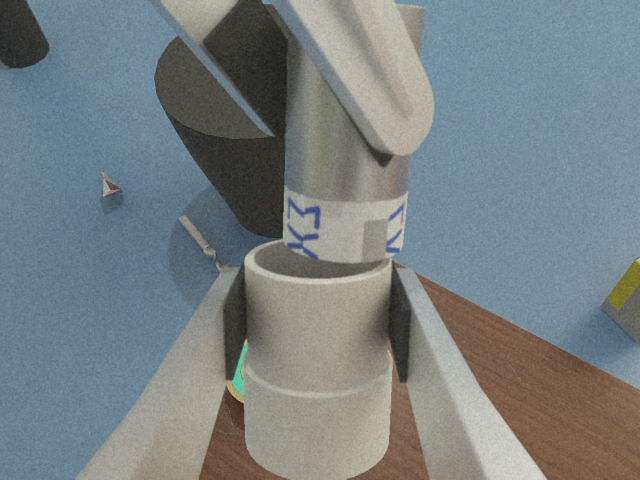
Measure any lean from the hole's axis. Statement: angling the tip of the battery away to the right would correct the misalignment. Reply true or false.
true
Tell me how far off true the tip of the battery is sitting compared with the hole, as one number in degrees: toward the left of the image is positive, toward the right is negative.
2°
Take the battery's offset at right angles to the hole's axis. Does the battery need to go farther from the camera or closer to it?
Closer to the camera, by 1.4 mm.
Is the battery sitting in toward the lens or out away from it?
out
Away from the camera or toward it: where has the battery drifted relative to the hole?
Away from it
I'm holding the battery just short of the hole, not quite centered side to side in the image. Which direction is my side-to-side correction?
Leftward.
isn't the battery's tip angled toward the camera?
no
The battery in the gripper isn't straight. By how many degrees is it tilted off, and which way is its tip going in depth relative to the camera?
3°, tip away from the camera
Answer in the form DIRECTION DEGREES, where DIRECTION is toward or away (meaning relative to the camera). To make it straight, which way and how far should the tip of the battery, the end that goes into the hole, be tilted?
toward 3
